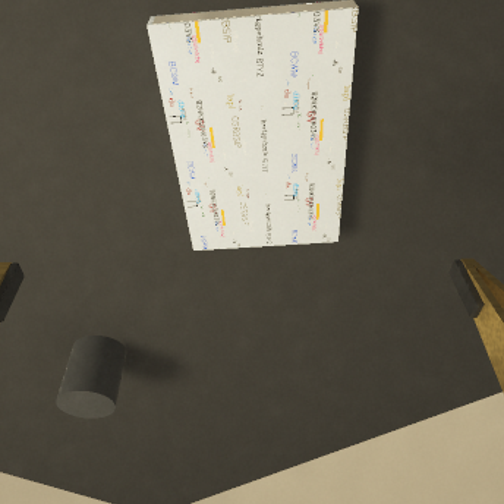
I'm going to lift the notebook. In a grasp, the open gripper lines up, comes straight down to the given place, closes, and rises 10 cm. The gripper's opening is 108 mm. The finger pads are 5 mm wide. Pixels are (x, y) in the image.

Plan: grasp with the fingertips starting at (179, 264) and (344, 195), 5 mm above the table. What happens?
It slips out as the fingers close.
